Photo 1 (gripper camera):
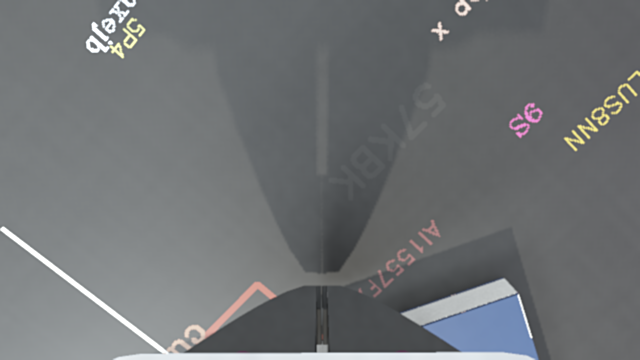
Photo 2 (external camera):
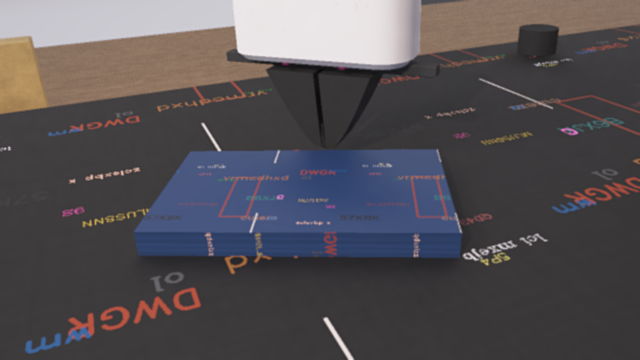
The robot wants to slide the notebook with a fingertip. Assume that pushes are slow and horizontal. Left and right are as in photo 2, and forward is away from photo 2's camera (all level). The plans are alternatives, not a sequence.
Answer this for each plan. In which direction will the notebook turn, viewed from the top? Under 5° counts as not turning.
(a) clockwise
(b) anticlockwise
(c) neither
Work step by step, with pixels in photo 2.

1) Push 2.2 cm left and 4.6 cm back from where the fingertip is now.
Center of mass: [304, 196]
Path: [328, 144] to [289, 178]
Looking along the push, its line passes 1.5 cm right of the center of mass.
Pushing on the right turns it counterclockwise.
Answer: b

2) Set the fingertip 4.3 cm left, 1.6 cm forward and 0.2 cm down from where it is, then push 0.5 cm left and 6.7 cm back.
Center of mass: [304, 196]
Path: [261, 139] to [240, 186]
Looking along the push, its line passes 3.5 cm right of the center of mass.
Pushing on the right turns it counterclockwise.
Answer: b
